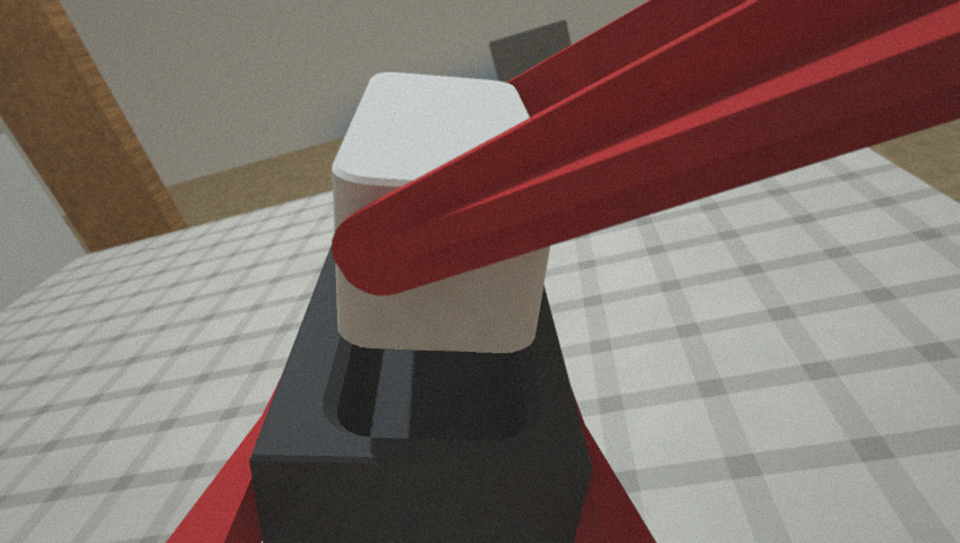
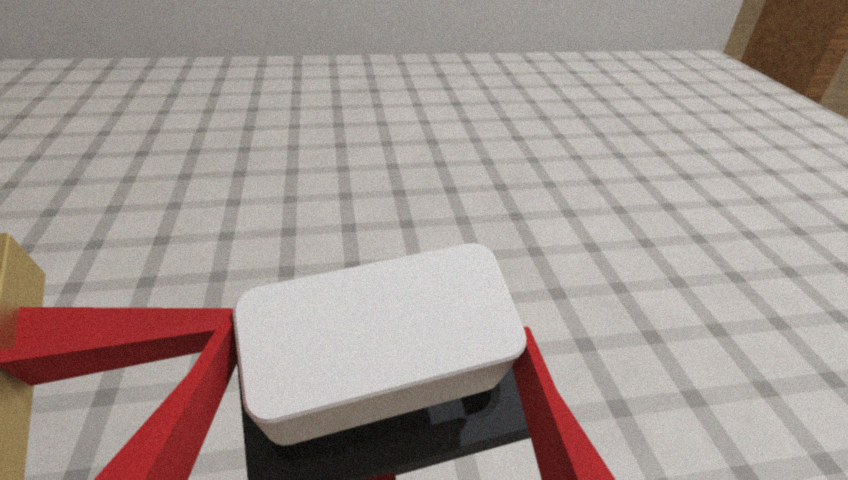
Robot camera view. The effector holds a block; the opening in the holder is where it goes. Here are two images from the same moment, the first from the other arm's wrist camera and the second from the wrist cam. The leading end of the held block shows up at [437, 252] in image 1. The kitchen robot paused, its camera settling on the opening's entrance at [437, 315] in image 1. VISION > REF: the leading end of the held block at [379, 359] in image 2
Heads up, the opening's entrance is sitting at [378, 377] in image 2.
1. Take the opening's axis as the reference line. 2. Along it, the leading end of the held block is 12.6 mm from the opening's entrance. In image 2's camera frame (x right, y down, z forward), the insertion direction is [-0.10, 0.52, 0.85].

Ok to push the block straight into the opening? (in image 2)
Yes. It's lined up and straight, so slide it straight in.
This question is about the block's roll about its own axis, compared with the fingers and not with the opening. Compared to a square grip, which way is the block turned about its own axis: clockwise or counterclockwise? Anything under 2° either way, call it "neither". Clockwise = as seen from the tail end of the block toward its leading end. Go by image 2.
Counterclockwise
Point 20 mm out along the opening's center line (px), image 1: [442, 212]
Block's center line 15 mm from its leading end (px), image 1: [443, 167]
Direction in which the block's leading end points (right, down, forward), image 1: [-0.09, 0.86, 0.50]
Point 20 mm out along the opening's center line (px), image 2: [380, 350]
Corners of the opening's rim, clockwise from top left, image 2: [259, 349], [465, 305], [499, 405], [272, 465]
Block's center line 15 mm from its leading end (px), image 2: [380, 336]
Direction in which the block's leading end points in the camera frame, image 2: [-0.10, 0.51, 0.86]
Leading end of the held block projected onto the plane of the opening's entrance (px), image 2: [378, 375]
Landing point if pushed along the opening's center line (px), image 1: [434, 315]
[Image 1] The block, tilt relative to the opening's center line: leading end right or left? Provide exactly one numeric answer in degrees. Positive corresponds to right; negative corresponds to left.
-1
